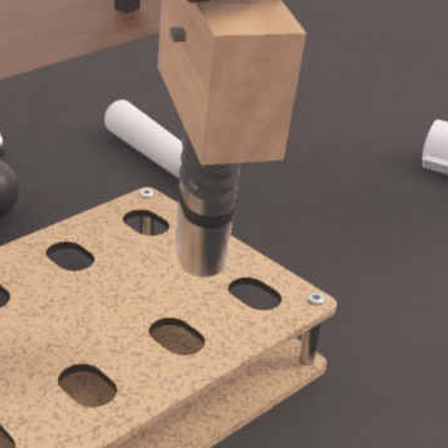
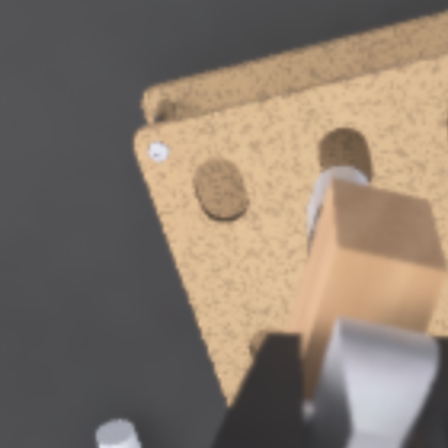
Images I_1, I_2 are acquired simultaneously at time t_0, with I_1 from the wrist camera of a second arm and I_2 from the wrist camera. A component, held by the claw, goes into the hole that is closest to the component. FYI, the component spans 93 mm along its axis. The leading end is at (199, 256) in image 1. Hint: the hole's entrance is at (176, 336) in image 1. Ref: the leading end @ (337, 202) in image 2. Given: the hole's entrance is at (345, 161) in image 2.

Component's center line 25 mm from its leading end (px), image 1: (209, 171)
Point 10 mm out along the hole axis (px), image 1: (177, 307)
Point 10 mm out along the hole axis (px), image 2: (348, 181)
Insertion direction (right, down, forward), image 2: [-0.01, -0.59, 0.81]
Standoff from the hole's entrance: 28.4 mm
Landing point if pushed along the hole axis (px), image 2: (330, 143)
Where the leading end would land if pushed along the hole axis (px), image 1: (196, 342)
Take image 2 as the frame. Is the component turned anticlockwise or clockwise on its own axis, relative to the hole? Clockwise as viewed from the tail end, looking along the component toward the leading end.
Clockwise
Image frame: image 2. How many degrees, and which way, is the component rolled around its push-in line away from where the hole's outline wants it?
28° clockwise.
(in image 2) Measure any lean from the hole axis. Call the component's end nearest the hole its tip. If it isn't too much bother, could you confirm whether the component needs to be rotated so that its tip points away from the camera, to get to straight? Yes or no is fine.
No
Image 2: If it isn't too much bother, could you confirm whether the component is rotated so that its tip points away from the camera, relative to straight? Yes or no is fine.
Yes
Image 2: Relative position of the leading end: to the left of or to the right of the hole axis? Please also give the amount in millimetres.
Left, 2.9 mm
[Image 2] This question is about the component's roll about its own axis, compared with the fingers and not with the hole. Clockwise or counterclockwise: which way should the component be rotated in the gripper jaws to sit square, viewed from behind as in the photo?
Counterclockwise
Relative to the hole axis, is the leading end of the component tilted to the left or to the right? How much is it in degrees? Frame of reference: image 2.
0°
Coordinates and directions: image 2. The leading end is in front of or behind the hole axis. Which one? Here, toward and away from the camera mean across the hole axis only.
In front
